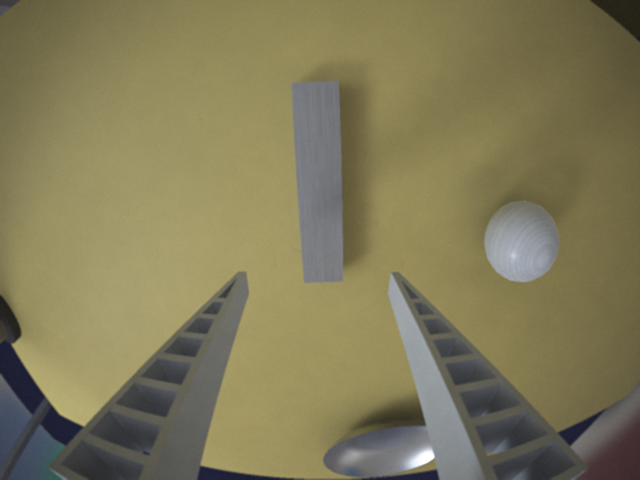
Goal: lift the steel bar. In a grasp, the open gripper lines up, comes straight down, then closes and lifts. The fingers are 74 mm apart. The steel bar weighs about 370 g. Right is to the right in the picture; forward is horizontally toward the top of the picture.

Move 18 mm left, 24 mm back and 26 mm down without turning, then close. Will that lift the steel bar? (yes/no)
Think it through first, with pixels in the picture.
Open fingertips: (233, 292) and (348, 293)
Their height above the table: 23 mm
Way in: clear.
Between the pads: nothing. They close 7 mm short of it.
Answer: no
